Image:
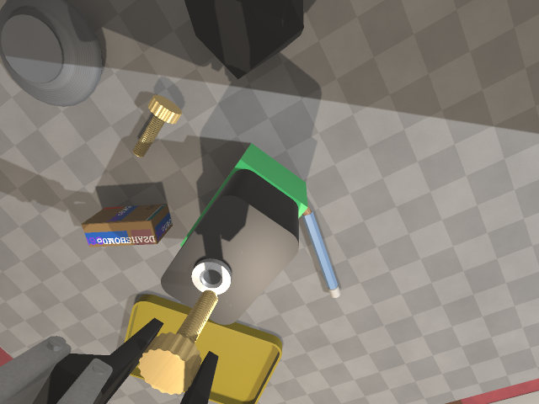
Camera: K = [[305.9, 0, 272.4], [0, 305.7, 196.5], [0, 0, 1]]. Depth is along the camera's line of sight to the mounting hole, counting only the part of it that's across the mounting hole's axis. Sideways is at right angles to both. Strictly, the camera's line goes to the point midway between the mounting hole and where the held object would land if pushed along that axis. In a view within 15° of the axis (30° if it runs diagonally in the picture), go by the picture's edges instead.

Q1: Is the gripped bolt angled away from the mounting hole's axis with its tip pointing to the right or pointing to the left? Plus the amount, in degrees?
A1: 7 degrees right

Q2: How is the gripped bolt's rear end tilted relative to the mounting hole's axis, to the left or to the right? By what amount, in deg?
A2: 7 degrees left

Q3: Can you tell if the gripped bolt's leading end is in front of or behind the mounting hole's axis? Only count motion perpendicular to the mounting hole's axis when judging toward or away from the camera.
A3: behind

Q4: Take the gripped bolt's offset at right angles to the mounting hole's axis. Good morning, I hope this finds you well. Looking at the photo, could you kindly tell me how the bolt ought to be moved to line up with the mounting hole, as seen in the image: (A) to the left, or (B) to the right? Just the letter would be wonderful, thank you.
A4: A

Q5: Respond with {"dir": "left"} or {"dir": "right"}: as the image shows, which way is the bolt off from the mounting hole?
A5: {"dir": "right"}

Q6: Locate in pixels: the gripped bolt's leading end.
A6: (209, 297)

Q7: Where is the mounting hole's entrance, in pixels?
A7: (211, 278)

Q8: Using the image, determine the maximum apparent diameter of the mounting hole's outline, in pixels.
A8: 18

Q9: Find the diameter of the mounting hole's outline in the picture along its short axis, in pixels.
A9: 14

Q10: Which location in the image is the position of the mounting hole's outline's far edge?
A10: (208, 285)

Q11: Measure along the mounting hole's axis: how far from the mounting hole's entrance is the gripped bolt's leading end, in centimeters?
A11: 0.98 cm

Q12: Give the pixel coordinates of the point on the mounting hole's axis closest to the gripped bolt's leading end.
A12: (206, 289)

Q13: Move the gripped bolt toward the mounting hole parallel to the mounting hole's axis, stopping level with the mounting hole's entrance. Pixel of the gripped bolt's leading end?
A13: (214, 285)

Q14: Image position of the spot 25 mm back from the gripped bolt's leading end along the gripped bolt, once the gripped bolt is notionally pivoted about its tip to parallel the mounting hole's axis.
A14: (196, 331)

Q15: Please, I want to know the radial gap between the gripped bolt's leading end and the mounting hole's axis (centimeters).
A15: 0.51
